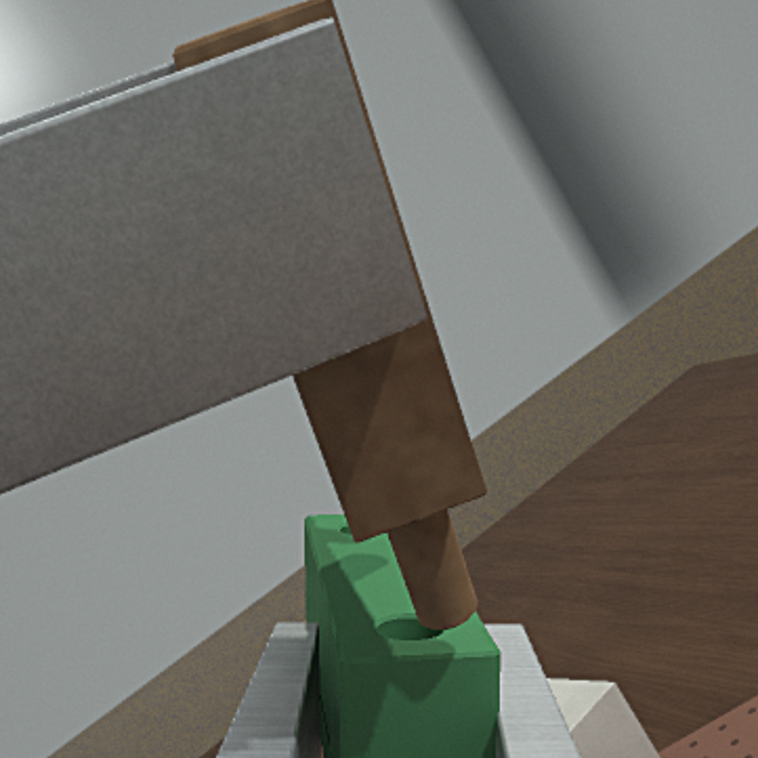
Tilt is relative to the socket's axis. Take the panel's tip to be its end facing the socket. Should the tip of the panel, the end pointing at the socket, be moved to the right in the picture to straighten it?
No
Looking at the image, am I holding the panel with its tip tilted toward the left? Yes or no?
No
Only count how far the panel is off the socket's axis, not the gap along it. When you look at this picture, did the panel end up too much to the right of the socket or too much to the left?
right
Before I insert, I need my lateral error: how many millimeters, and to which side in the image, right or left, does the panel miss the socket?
3 mm, right
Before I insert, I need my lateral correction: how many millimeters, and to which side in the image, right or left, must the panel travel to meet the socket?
3 mm, left
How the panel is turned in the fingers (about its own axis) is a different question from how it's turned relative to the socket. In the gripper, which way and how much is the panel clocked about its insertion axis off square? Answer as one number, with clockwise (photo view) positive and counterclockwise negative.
4.1°
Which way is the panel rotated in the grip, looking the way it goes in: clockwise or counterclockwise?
clockwise
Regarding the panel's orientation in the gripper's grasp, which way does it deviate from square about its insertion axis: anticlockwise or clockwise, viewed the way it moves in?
Clockwise
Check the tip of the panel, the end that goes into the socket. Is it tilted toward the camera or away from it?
Away from it
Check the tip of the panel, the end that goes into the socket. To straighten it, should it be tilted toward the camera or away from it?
Toward the camera
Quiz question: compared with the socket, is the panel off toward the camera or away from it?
Toward it
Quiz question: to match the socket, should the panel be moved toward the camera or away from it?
Away from it
